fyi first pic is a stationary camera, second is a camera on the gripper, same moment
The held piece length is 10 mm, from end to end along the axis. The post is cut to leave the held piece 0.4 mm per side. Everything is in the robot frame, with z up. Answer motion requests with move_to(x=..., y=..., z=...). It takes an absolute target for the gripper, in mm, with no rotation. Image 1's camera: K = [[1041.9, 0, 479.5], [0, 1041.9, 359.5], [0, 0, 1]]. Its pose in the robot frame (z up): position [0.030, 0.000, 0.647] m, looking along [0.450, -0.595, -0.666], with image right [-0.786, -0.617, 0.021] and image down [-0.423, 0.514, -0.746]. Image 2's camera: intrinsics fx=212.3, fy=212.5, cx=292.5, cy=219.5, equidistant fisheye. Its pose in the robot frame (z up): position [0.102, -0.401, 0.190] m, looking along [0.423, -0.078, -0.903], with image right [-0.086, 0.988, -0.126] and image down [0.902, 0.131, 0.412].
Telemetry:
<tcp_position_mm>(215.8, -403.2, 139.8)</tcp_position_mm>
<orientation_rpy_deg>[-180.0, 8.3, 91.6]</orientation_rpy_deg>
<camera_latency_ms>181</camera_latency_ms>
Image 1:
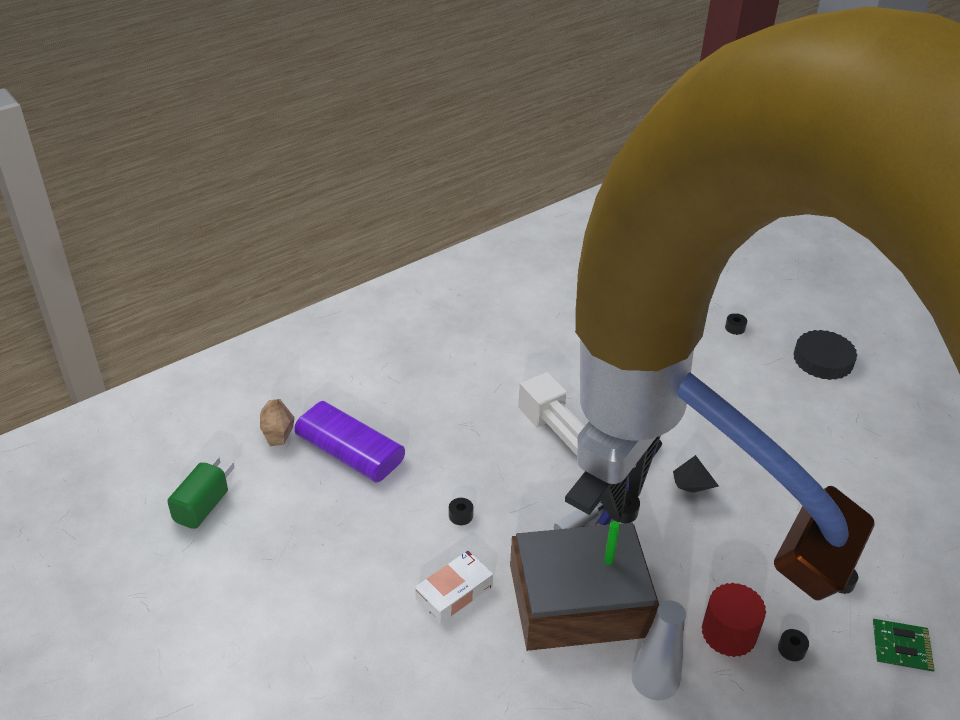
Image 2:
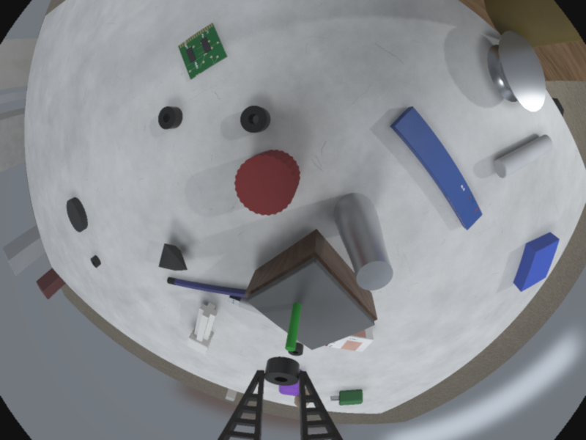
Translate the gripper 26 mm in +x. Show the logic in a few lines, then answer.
Now at (215.8, -403.2, 139.8)
Move by (26.0, 0.0, 0.0)
x: 215.8 + 26.0 = 241.8
y: -403.2 + 0.0 = -403.2
z: 139.8 + 0.0 = 139.8
Answer: move_to(x=241.8, y=-403.2, z=139.8)
